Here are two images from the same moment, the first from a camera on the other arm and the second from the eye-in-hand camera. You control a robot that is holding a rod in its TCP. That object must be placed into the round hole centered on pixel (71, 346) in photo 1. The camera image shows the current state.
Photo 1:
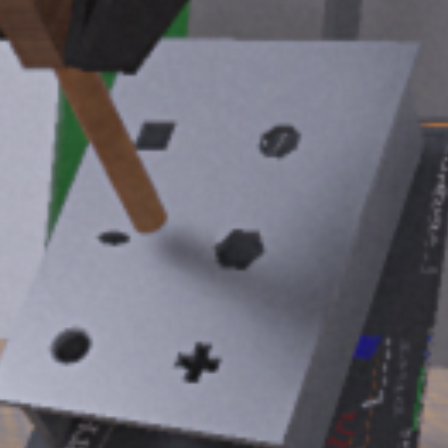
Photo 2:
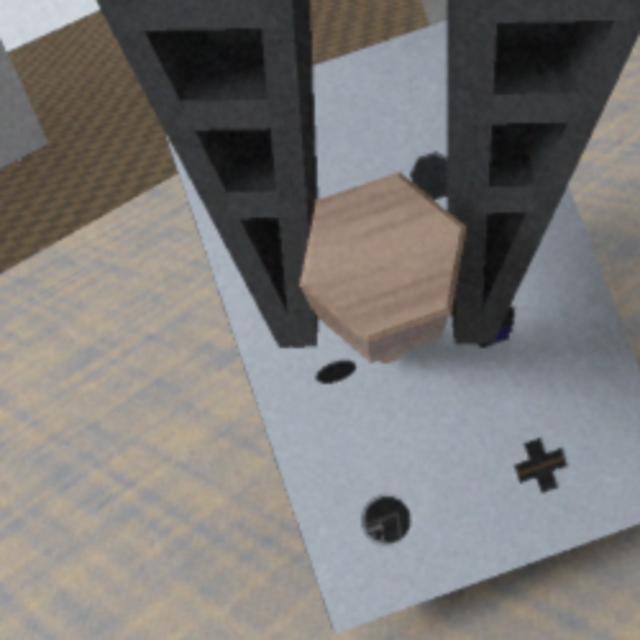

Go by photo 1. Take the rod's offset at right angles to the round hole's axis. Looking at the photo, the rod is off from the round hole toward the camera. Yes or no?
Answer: No
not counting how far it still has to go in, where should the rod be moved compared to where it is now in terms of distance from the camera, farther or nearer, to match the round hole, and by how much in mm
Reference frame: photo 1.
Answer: nearer, 12 mm
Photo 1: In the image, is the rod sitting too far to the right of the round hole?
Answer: Yes
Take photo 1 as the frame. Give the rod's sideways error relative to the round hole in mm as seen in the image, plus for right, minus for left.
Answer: +23 mm
